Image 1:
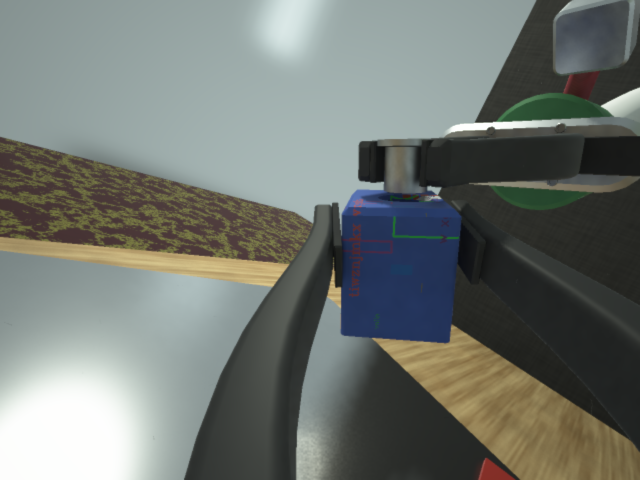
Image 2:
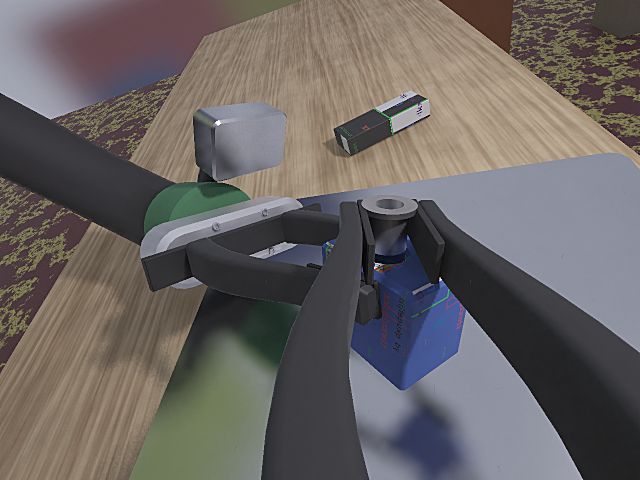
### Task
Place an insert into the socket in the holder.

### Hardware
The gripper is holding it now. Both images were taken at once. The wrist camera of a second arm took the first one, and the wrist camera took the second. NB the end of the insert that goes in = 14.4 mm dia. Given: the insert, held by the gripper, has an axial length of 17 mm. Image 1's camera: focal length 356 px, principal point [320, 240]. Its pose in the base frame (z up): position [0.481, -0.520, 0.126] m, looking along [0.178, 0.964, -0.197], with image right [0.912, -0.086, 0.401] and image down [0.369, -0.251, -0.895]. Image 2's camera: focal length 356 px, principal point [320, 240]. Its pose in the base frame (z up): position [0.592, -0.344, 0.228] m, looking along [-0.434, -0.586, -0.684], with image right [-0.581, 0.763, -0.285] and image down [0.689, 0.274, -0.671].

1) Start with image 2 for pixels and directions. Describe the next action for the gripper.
It's lined up and straight, so push it straight in.
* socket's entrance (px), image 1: [404, 198]
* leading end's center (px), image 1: [405, 190]
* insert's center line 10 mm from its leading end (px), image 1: [406, 160]
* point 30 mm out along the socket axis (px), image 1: [409, 104]
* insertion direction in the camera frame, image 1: [0.01, 0.97, 0.25]
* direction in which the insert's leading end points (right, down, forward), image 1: [0.01, 0.97, 0.25]
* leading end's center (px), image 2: [386, 246]
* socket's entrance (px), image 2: [385, 252]
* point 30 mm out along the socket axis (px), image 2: [391, 174]
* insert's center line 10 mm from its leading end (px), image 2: [388, 221]
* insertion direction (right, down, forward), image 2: [0.02, 0.89, 0.45]
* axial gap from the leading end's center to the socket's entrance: 3 mm
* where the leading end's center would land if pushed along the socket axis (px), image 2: [385, 252]
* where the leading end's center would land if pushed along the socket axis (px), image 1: [404, 198]
